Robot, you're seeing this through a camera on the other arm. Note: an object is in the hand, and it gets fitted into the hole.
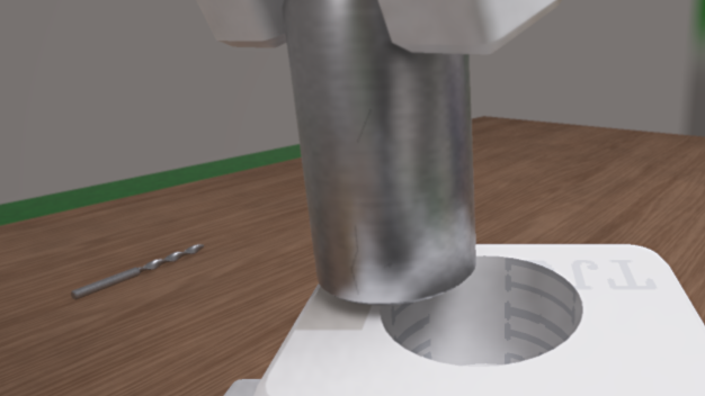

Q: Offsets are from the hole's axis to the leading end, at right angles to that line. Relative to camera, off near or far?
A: Far

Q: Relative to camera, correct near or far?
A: Near

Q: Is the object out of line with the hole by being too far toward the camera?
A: No

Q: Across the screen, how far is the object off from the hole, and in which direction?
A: 10 mm to the left

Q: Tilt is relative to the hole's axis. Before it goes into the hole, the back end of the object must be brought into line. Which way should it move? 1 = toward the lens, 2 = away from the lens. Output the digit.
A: 1
